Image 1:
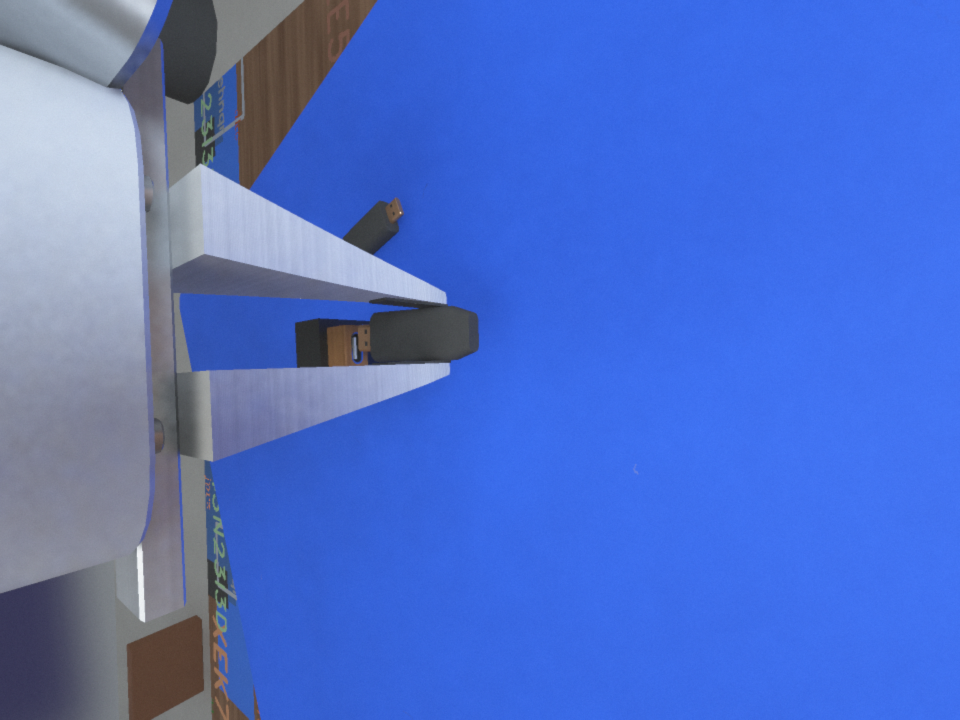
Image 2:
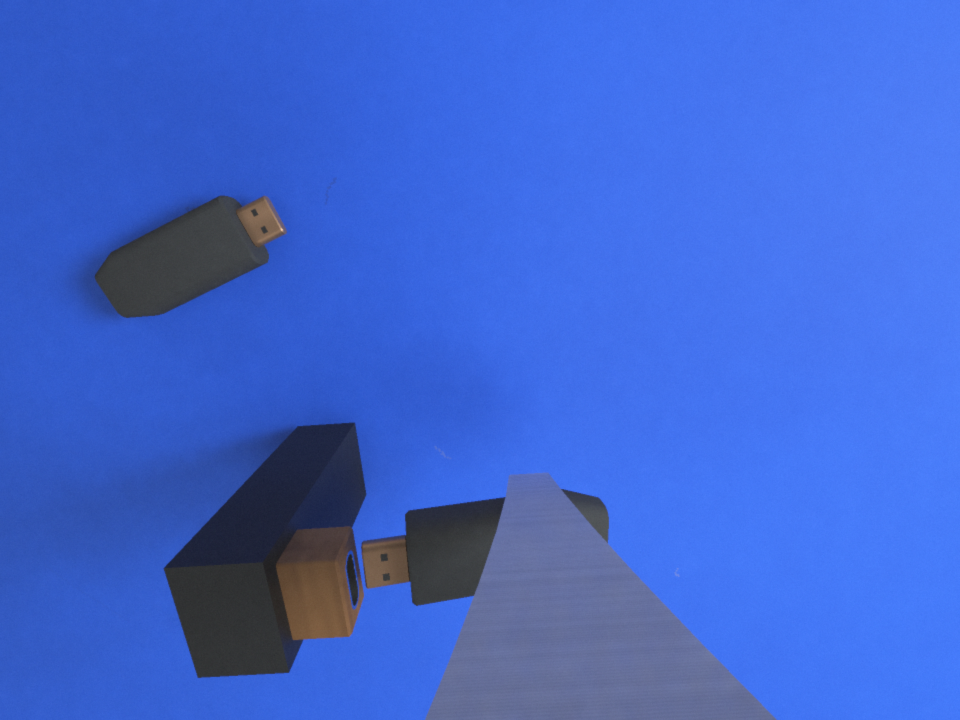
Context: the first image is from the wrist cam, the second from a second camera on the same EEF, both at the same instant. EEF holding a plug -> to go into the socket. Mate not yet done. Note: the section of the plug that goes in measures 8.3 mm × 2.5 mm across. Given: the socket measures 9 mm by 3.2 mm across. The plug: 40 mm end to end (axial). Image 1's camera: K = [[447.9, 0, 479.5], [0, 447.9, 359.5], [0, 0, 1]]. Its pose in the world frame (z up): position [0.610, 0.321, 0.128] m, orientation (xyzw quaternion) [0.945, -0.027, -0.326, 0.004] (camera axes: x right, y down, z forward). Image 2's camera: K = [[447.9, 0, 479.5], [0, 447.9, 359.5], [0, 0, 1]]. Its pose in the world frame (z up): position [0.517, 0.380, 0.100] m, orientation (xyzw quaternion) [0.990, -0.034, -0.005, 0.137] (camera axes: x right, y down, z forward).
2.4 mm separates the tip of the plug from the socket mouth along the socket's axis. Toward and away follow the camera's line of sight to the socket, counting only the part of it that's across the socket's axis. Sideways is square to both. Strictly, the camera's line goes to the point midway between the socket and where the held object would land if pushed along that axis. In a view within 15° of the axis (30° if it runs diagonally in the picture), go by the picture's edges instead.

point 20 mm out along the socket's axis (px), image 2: (476, 572)
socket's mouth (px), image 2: (352, 579)
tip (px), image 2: (364, 565)
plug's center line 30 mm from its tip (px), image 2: (546, 536)
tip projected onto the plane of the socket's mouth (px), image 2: (349, 566)
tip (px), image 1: (360, 338)
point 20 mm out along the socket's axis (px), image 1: (400, 343)
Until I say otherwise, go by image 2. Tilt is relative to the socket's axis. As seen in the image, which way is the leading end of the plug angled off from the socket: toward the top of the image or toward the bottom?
bottom
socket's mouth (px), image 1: (356, 348)
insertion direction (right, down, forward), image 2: [-1.00, 0.07, 0.02]
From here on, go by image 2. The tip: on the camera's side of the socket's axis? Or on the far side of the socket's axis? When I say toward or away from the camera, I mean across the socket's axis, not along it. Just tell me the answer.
camera's side
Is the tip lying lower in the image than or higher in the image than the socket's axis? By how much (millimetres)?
higher, 2.0 mm
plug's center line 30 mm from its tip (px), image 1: (442, 333)
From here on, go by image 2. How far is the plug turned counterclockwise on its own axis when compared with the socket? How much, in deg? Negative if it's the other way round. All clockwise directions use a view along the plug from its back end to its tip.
0
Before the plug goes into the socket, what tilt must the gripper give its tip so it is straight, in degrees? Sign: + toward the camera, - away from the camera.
-9°
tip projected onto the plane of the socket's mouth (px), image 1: (355, 338)
